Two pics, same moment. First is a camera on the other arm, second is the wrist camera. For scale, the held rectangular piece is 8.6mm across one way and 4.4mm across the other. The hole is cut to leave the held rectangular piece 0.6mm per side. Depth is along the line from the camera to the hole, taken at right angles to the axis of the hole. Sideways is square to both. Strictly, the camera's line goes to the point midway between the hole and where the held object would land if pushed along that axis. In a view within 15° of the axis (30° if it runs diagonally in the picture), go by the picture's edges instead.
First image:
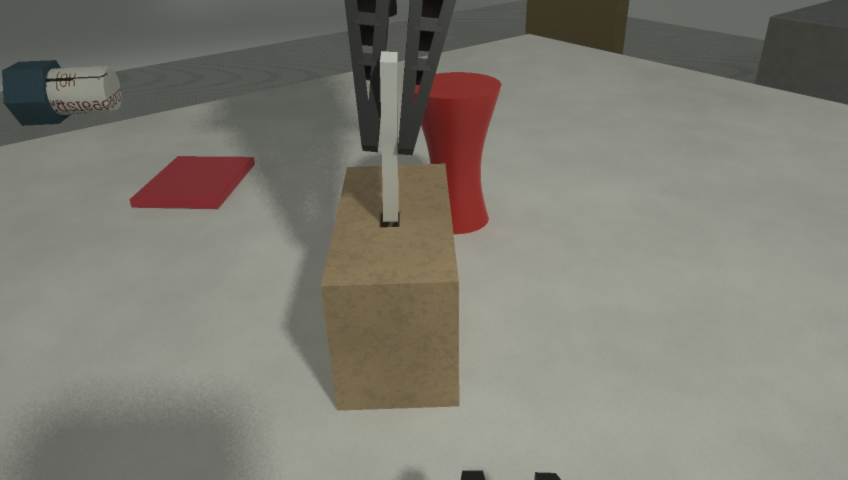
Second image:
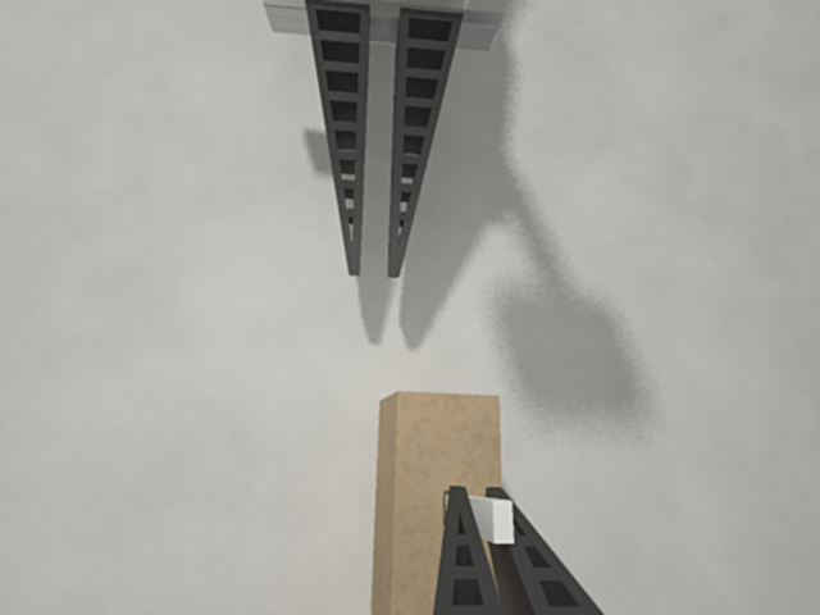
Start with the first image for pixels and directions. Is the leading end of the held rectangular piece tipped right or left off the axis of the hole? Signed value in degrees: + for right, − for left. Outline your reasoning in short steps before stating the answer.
Leading end at (390, 213)
30 mm back along its center line: (389, 120)
If it were straight, that would be at (384, 118)
The difference has a component of 4.6 px right
At about 3.61 px/mm, that's 4.6 / 3.61 = 1.3 mm
Its back end leans asin(1.3 / 30) = 2° that way, so its leading end points left
Final answer: -2

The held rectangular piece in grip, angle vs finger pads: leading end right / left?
Right

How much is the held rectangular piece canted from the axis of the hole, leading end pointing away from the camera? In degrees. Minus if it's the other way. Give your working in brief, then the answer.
If it were straight, the held rectangular piece would be seen about 63° from end-on
It's seen about 59° from end-on
Its back end leans 63 - 59 = 4° towards the camera, so its leading end points away from the camera
Final answer: 4

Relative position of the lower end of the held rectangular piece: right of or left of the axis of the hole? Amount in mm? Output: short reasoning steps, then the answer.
Leading end at (390, 213), hole at (389, 218)
Gap along the axis ≈ 1.6 mm
Pushed straight in, it lands at (391, 218)
Its miss has a component of 2.0 px right
Scale that way ≈ 3.31 px/mm
Offset = 2.0 / 3.31 = 0.6 mm
Final answer: 0.6 mm right

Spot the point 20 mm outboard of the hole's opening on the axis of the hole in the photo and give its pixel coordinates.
(385, 157)

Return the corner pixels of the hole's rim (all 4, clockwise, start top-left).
(380, 211), (398, 210), (398, 226), (379, 226)

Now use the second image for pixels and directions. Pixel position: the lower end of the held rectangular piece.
(452, 509)

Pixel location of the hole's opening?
(453, 508)

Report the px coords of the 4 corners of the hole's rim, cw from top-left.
(444, 491), (461, 491), (461, 525), (444, 525)

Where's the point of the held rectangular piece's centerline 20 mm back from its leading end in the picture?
(469, 513)

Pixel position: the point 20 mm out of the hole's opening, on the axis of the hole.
(473, 517)

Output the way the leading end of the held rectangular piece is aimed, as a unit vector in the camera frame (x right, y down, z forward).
[-0.15, 0.32, 0.93]

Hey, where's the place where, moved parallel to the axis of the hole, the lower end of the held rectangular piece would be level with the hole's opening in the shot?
(451, 508)
